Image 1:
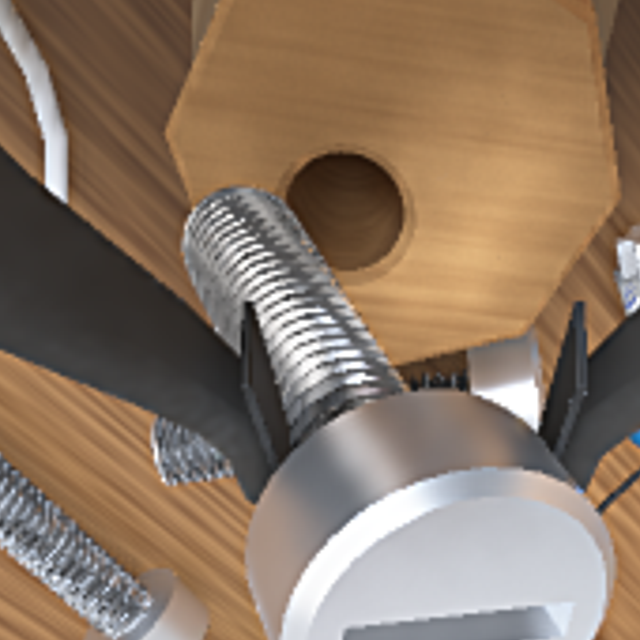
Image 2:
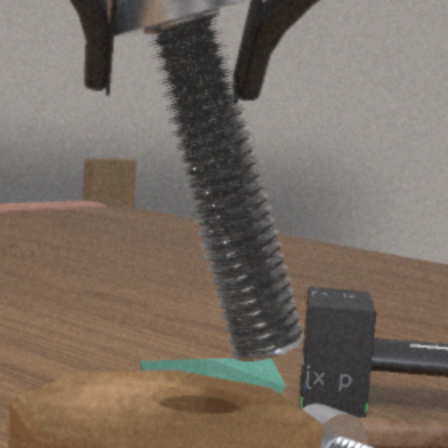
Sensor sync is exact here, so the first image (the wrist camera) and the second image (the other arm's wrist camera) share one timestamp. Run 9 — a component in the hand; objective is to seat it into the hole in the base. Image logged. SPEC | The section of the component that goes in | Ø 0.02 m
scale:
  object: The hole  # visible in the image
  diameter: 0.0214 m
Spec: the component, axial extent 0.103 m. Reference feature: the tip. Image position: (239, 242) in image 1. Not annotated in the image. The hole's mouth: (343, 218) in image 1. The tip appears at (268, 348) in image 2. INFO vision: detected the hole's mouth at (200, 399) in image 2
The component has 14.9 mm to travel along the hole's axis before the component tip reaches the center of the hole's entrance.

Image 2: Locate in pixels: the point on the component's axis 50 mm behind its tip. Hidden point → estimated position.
(218, 160)

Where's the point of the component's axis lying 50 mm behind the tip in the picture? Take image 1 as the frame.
(322, 388)

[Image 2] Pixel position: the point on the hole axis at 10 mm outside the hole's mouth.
(202, 362)

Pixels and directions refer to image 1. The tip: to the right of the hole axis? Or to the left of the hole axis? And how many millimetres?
Left, 16.6 mm

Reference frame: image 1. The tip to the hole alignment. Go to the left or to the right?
Right

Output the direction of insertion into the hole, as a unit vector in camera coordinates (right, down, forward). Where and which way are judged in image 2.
[-0.07, 0.98, 0.18]

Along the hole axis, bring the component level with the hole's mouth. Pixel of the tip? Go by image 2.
(264, 404)

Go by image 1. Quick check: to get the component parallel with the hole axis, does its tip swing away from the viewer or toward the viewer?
Toward

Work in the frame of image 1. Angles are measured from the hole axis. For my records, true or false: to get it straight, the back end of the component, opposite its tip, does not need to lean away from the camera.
False

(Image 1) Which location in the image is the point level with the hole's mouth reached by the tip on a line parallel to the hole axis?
(248, 205)

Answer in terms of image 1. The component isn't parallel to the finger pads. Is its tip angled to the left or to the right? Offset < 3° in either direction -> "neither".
Left

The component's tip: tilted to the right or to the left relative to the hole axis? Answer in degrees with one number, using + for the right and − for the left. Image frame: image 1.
-18

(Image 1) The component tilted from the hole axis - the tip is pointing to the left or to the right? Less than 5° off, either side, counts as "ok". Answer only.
Left
